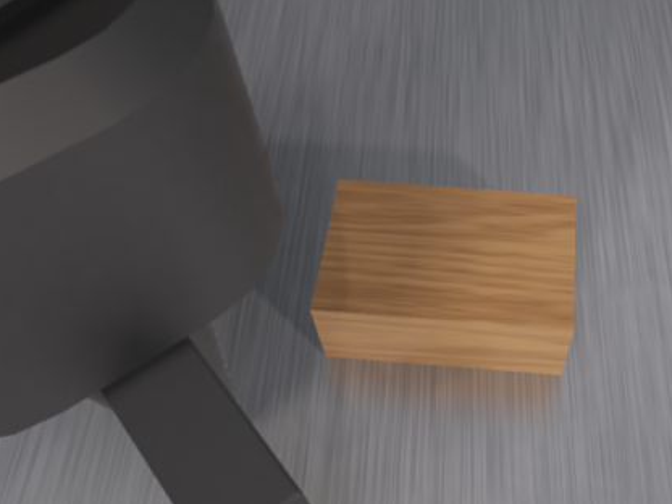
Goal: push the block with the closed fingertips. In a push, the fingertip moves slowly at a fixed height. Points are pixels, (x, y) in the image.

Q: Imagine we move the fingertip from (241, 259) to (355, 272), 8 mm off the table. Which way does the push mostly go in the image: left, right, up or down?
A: right

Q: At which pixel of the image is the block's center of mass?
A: (449, 276)

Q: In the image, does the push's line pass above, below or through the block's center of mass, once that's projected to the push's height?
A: Through it

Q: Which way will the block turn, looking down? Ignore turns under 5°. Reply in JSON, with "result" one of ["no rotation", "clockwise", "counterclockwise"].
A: {"result": "no rotation"}
